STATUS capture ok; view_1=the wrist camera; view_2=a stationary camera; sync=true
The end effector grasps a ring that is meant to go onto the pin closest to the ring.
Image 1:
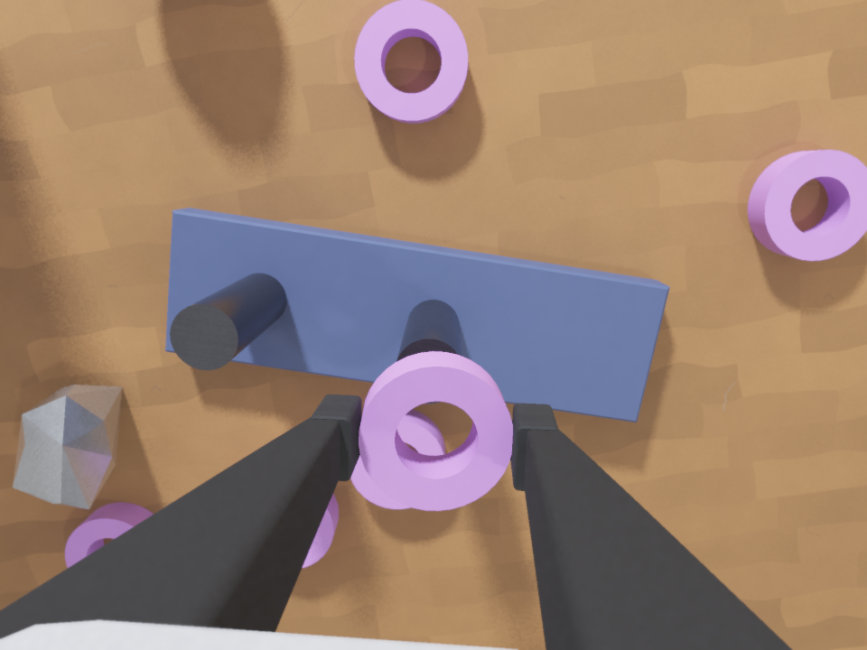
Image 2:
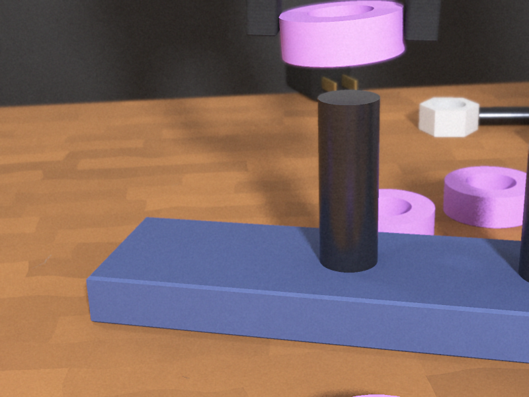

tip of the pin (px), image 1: [428, 371]
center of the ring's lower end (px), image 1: [434, 420]
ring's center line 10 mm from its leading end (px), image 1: [436, 436]
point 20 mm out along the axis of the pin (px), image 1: [426, 398]
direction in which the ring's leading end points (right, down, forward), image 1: [-0.04, -0.24, 0.97]
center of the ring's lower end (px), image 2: [343, 53]
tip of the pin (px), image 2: [348, 97]
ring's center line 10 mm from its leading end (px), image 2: [340, 19]
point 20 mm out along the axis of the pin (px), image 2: [348, 26]
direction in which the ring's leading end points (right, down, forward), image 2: [0.09, 0.93, 0.35]
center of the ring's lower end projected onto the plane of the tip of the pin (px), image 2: [343, 89]
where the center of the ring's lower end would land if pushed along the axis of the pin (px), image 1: [435, 404]
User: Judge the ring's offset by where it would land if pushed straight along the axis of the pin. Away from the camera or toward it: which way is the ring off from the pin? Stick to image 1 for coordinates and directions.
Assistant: away
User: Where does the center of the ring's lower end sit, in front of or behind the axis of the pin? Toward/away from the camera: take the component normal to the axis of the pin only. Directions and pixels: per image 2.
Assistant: behind
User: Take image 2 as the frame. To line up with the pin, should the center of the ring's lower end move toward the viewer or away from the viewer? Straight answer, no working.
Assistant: toward
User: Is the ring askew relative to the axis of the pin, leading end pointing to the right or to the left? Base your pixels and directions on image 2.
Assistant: right
